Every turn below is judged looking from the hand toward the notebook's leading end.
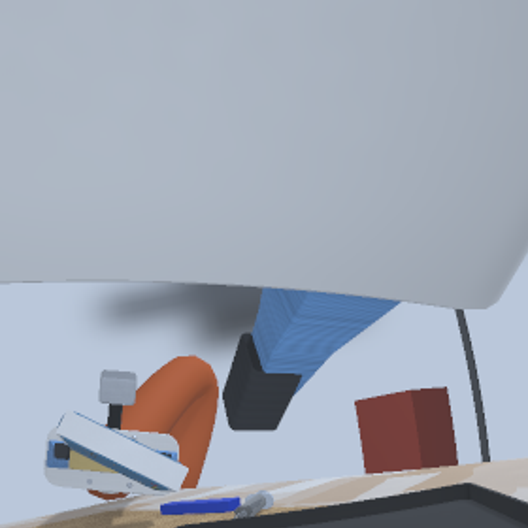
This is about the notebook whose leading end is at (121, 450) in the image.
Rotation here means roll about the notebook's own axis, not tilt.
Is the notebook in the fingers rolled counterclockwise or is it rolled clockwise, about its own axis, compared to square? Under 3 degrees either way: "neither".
counterclockwise
